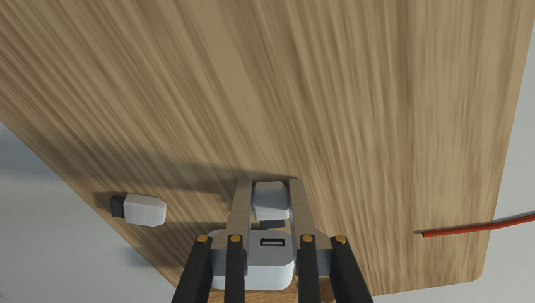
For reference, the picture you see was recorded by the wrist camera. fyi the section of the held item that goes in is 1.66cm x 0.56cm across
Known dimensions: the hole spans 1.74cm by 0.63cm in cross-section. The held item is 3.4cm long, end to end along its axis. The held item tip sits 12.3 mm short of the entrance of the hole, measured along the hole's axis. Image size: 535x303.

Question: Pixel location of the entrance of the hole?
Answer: (272, 242)
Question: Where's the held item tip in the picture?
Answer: (273, 225)
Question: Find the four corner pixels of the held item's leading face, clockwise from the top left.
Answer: (260, 222), (285, 221), (285, 227), (260, 229)
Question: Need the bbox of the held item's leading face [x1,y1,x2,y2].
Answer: [260, 221, 285, 229]
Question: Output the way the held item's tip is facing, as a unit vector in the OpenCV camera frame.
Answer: [0.08, 0.84, 0.53]
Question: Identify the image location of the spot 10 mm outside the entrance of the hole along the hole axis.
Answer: (273, 233)
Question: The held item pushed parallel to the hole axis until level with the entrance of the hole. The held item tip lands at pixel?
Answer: (272, 236)
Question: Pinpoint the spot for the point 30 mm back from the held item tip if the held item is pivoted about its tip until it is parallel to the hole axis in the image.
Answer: (274, 194)
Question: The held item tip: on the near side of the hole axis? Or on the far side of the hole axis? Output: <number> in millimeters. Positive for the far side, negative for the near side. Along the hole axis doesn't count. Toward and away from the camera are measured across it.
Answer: 4.6
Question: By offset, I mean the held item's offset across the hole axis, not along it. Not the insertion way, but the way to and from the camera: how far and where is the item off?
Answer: 4.6 mm too far from the camera
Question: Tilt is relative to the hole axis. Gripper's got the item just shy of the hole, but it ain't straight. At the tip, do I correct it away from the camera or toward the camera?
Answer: Away
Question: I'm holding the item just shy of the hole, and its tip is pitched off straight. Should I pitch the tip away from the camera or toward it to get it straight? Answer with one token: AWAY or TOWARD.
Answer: AWAY
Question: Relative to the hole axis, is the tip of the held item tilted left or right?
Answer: right
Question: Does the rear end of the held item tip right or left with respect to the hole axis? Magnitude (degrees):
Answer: left, 7 degrees
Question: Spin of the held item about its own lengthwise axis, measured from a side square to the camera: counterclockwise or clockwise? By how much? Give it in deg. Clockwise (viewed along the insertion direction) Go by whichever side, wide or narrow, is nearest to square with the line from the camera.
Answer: clockwise, 4 degrees
